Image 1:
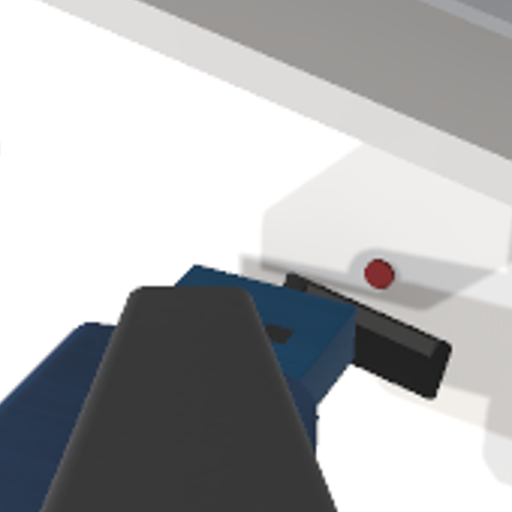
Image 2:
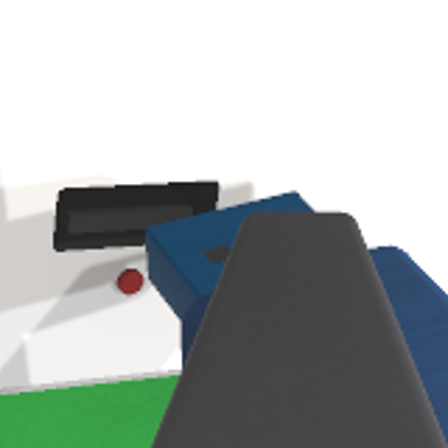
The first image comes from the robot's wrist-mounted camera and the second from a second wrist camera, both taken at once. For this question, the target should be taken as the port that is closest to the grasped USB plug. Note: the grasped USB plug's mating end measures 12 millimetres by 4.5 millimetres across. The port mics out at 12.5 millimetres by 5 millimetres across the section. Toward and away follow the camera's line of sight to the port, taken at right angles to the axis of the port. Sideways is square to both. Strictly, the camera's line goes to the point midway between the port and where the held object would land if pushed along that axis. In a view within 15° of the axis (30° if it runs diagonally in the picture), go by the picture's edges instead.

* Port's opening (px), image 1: (361, 336)
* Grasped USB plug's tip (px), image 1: (273, 311)
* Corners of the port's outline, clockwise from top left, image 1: (287, 269), (454, 345), (434, 402), (272, 328)
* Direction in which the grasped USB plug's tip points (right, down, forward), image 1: [0.42, -0.61, 0.67]
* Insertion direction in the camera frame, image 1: [0.42, -0.61, 0.67]
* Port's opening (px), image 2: (137, 215)
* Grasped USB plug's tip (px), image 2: (222, 234)
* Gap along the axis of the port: 2.3 mm
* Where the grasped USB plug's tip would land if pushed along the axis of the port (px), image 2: (208, 218)
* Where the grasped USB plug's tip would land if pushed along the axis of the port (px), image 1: (288, 295)

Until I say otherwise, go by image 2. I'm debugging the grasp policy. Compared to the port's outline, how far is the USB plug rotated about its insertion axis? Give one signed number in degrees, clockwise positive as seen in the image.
-11°

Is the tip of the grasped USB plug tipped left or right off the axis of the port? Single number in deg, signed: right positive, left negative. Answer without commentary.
0

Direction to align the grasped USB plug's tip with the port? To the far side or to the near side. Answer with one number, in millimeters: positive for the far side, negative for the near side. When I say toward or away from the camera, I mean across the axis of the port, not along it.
-4.3

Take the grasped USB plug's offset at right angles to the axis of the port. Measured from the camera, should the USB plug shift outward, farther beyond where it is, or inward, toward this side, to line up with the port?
Inward

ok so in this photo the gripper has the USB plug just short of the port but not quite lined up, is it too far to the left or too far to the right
too far to the right

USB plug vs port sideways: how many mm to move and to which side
3.9 mm, left
